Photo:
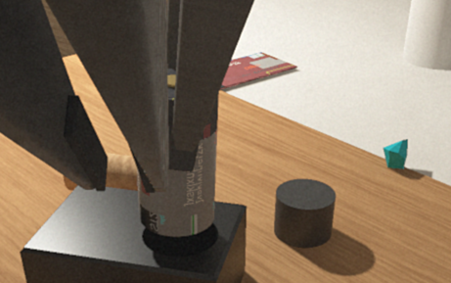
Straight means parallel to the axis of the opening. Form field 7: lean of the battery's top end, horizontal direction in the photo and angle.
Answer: Right, 2°

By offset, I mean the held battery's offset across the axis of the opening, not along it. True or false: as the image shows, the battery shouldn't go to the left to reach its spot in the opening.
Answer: True
